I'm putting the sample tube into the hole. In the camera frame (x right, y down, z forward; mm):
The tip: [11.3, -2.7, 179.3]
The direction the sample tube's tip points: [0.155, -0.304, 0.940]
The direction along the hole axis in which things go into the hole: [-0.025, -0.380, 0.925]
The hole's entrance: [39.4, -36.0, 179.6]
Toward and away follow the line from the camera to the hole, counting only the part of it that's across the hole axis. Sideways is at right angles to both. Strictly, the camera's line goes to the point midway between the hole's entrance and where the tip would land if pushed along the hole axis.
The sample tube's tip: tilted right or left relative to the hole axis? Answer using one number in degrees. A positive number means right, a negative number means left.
6.7
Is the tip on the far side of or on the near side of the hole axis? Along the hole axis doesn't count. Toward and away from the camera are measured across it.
far side
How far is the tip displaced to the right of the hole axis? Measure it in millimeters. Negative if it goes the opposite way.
-40.0
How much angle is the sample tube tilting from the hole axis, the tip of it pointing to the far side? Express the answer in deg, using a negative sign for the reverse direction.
9.1
